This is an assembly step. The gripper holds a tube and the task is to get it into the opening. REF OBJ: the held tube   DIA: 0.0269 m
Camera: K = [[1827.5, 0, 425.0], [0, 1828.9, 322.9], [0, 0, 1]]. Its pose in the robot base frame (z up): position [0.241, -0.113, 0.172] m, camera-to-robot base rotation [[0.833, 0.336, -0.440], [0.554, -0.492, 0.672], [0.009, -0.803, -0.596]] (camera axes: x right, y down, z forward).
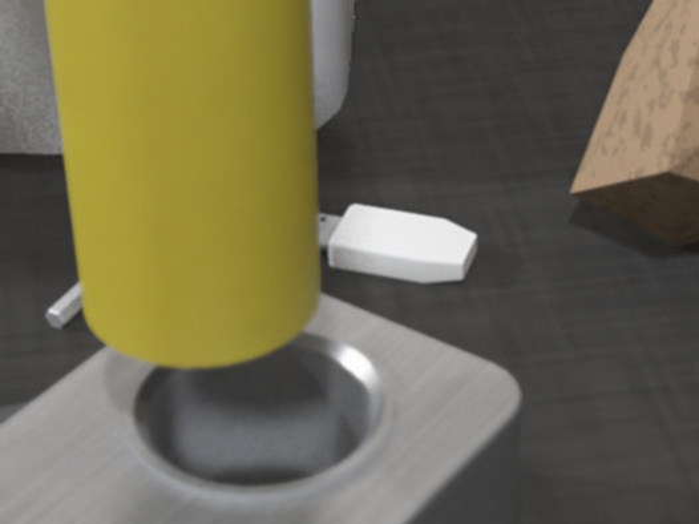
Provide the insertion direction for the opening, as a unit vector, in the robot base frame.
[0.00, 0.00, -1.00]

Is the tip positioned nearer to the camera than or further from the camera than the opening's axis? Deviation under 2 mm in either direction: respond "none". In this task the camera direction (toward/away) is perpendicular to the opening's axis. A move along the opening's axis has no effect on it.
none

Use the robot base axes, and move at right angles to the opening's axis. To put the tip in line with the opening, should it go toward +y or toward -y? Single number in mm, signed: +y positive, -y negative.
4.1

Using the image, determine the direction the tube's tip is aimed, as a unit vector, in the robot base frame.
[0.00, 0.00, -1.00]
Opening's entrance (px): (259, 402)
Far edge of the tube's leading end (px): (199, 229)
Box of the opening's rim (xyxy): [145, 334, 373, 478]
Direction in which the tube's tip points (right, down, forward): [-0.01, 0.80, 0.60]
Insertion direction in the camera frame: [-0.01, 0.80, 0.60]
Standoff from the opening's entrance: 16.7 mm
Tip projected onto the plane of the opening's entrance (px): (211, 408)
